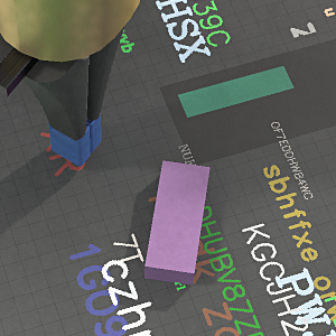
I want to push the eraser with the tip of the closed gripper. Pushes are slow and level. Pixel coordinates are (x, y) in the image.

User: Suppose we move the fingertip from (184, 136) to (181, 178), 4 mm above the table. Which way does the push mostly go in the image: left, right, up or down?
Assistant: down

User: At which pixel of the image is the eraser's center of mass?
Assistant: (177, 222)

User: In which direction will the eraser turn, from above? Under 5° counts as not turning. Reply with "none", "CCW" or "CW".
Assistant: none
